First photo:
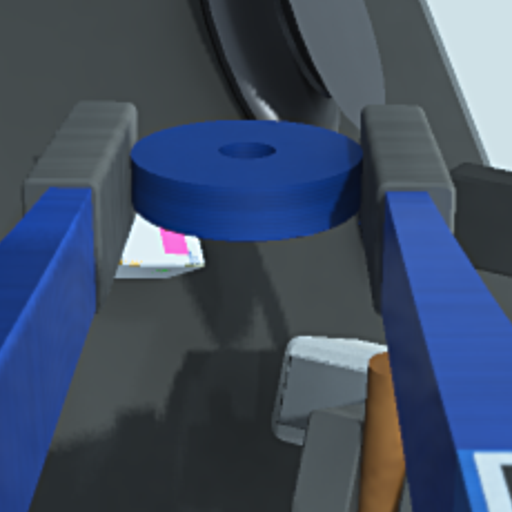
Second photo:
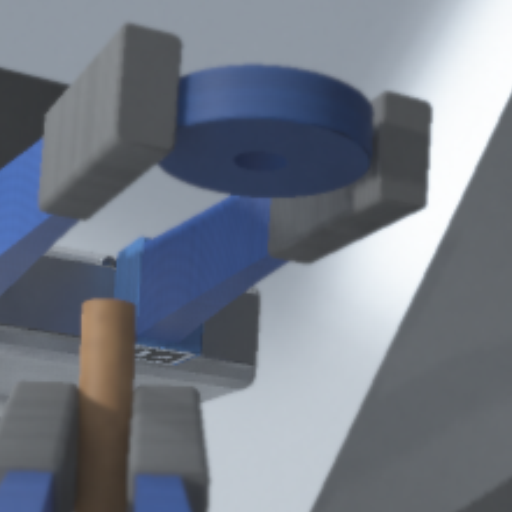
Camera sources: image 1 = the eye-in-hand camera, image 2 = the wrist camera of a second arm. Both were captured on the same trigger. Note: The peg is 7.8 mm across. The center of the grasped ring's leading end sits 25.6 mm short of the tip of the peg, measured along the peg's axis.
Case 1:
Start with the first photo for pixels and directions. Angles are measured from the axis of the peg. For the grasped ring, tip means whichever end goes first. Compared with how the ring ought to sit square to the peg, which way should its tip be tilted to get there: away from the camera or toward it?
Away from the camera
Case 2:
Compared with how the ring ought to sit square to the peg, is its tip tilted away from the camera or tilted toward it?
Toward it
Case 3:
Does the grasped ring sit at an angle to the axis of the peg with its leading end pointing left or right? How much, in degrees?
right, 1.7°
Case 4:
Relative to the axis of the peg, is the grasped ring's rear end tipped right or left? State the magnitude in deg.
left, 1.7°
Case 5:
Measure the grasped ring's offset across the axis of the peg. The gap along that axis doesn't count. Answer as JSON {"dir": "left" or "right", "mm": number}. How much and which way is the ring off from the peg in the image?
{"dir": "left", "mm": 23.1}
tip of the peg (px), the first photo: (393,364)
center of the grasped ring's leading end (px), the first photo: (247,201)
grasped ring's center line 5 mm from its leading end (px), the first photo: (247,168)
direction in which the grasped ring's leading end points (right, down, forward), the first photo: [-0.01, 0.95, 0.31]
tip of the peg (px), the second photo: (109,306)
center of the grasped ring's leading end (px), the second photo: (260,161)
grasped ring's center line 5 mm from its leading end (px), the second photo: (262,129)
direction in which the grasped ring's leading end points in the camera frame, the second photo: [-0.07, 0.99, -0.11]
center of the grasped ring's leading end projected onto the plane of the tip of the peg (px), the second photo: (257,325)
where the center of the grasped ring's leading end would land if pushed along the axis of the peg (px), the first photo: (242,355)
